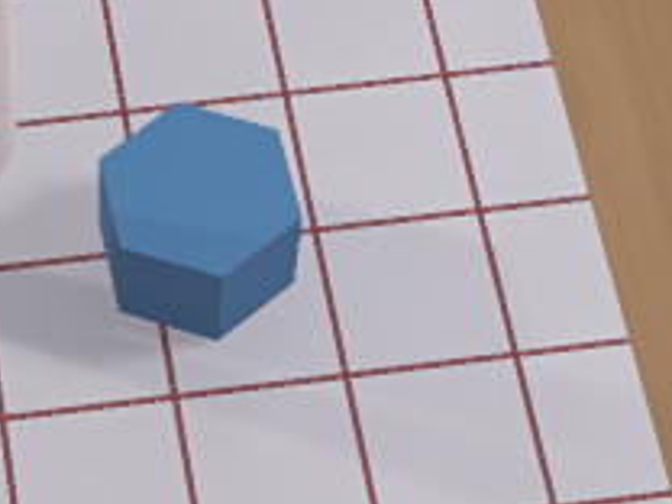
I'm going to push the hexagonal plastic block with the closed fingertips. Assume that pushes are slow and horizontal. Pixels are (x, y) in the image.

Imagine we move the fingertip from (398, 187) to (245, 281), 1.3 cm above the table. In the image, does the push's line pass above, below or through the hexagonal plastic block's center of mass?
Below it

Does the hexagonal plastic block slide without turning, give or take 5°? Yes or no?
No
